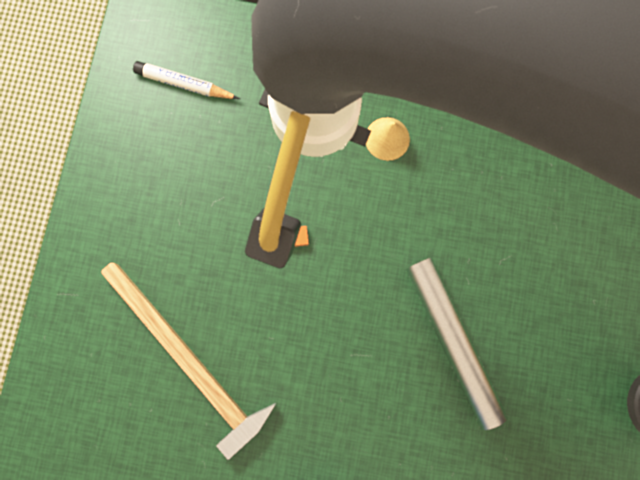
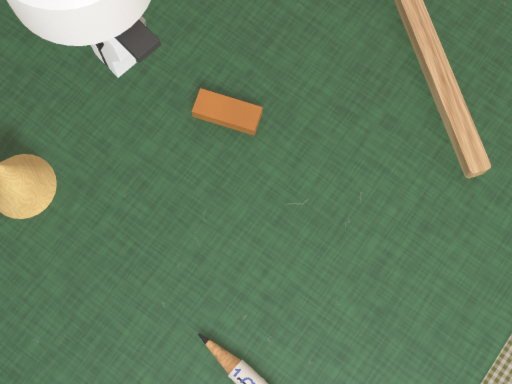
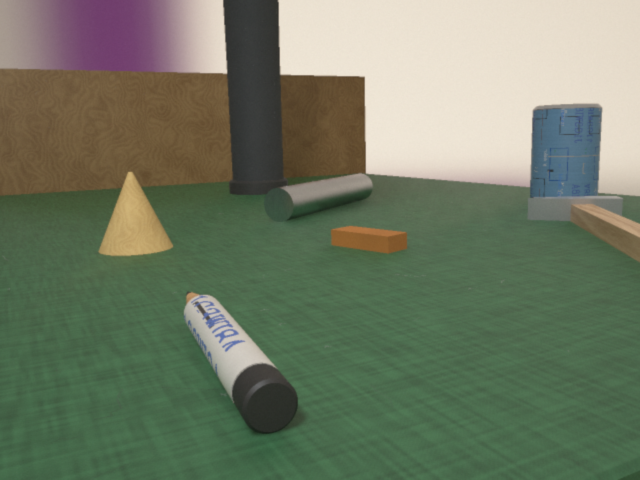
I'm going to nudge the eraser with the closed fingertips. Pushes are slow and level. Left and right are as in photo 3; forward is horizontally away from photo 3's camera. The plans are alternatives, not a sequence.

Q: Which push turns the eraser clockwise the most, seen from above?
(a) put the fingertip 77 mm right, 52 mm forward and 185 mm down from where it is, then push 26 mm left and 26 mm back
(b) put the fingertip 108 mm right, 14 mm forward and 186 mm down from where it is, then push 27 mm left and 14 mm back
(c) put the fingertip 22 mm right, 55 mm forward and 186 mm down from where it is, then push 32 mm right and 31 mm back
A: (b)

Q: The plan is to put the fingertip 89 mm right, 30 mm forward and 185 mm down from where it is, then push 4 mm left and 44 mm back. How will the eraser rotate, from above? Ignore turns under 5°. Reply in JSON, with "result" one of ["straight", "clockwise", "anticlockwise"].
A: {"result": "clockwise"}
